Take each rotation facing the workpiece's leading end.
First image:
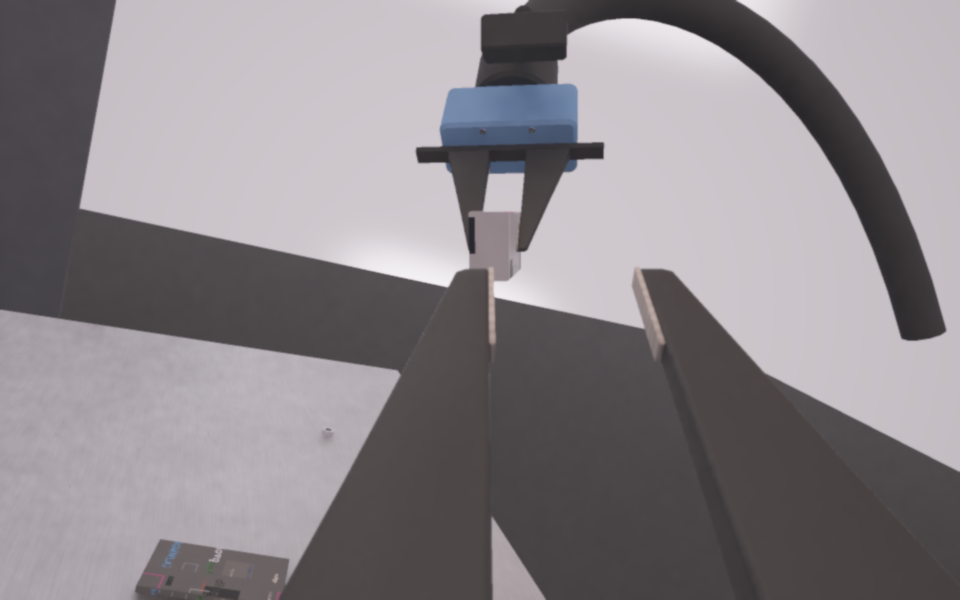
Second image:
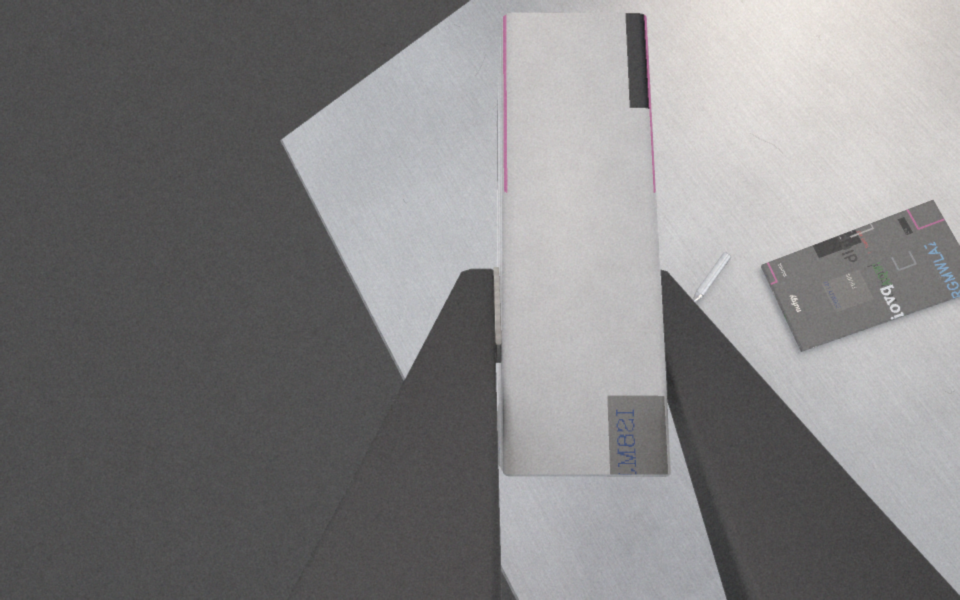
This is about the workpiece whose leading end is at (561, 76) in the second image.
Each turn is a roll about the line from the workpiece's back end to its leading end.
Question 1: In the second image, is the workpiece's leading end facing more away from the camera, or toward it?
away
